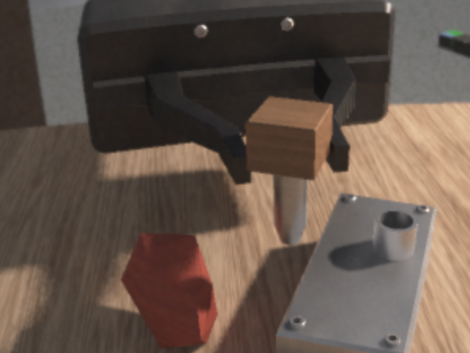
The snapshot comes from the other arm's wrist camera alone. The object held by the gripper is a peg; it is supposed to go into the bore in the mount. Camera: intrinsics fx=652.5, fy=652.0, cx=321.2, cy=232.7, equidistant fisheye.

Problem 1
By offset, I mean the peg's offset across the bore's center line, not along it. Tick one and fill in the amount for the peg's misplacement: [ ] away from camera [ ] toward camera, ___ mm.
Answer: Toward camera, 26.3 mm

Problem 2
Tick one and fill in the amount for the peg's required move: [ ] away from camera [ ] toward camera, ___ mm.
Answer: Away from camera, 26.3 mm

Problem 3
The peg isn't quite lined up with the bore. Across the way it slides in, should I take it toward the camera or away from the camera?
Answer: away

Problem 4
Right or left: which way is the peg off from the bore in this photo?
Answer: It's off to the left.

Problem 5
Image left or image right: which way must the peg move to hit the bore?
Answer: Image right

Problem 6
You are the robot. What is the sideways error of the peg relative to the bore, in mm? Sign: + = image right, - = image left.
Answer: -35.9 mm
